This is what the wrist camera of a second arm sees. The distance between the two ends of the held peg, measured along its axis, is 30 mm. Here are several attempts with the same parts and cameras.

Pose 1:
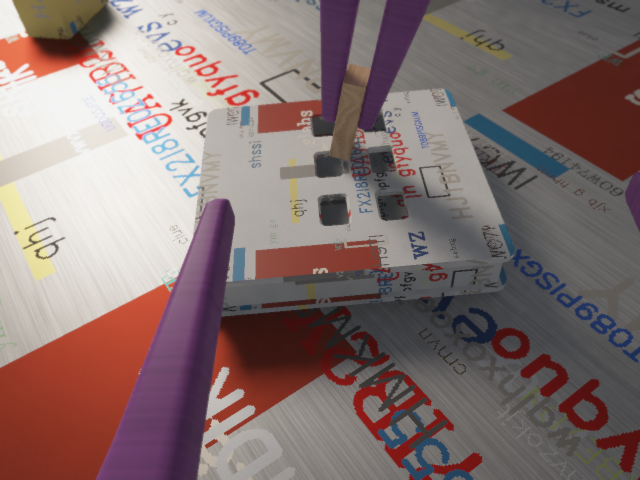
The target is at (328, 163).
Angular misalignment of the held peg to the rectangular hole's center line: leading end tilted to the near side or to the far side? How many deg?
2 degrees to the far side
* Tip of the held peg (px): (342, 148)

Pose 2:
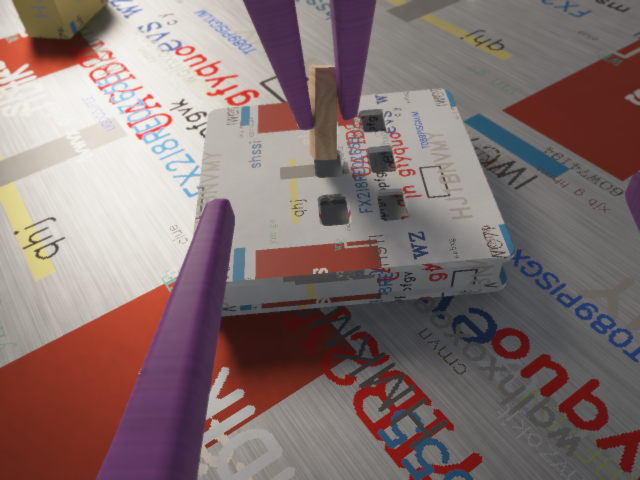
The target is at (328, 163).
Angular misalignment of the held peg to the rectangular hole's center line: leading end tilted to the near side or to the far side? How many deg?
27 degrees to the near side
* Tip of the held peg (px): (322, 156)

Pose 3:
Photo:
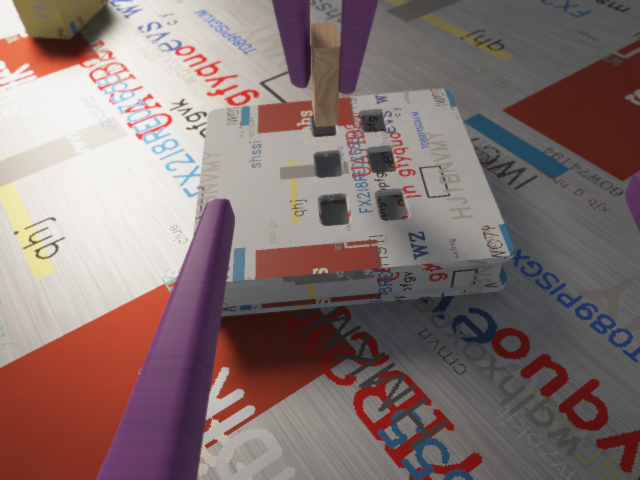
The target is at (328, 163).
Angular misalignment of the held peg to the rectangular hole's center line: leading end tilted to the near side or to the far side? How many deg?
8 degrees to the far side
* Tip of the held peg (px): (324, 113)

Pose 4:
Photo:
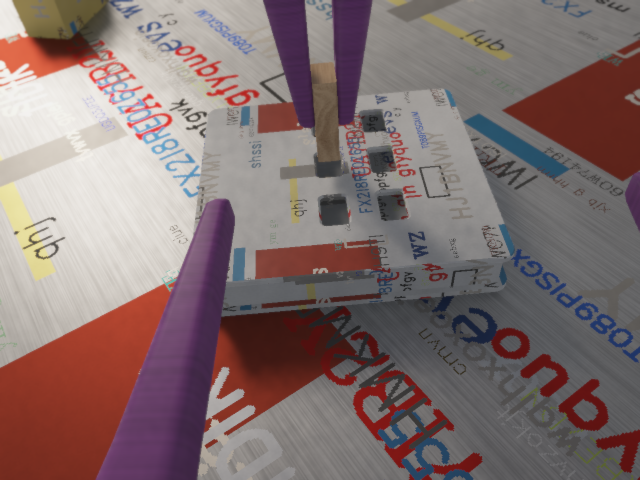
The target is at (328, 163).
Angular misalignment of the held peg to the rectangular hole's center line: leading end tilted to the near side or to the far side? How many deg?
0 degrees
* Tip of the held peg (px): (327, 150)

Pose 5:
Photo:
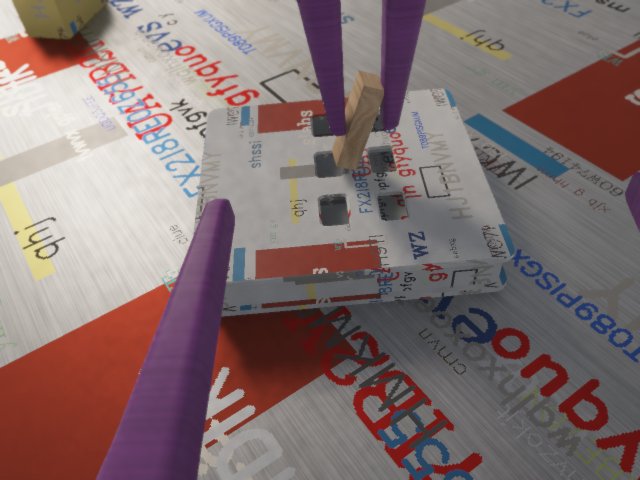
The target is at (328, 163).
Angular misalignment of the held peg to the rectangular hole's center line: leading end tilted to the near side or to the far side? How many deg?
9 degrees to the near side
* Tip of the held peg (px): (344, 159)

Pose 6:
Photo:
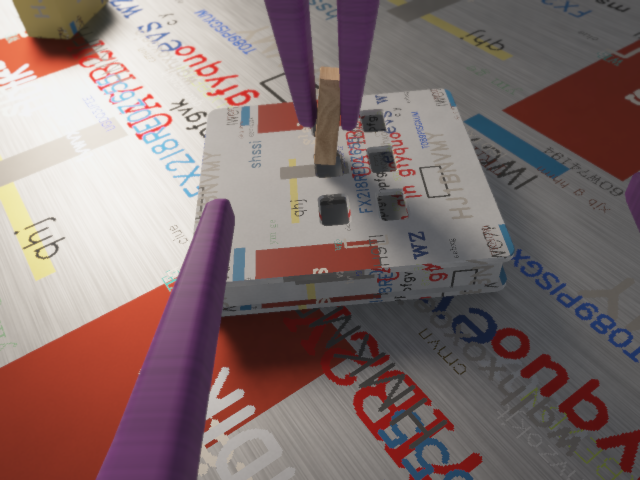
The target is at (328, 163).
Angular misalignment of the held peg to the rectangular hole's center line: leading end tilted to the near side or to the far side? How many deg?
11 degrees to the near side
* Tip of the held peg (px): (324, 156)

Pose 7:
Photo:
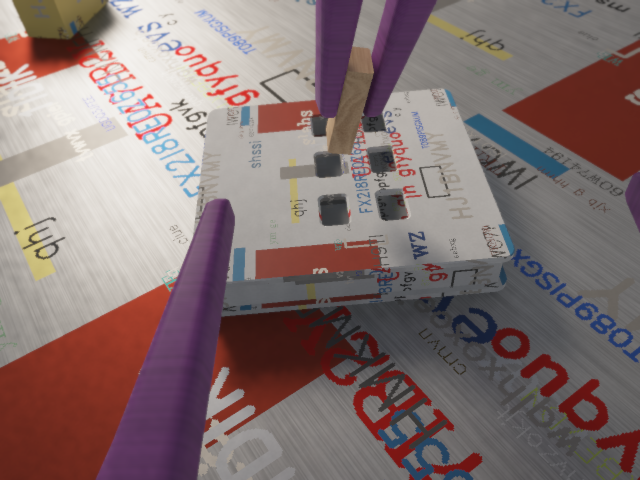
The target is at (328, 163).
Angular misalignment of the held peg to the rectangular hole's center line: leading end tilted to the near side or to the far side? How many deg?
5 degrees to the far side
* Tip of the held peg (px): (338, 140)

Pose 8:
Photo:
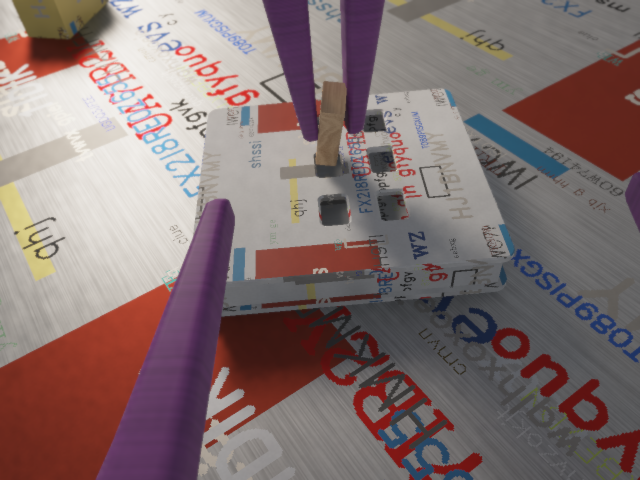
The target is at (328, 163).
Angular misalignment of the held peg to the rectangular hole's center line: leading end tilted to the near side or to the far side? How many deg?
20 degrees to the far side
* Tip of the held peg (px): (326, 150)
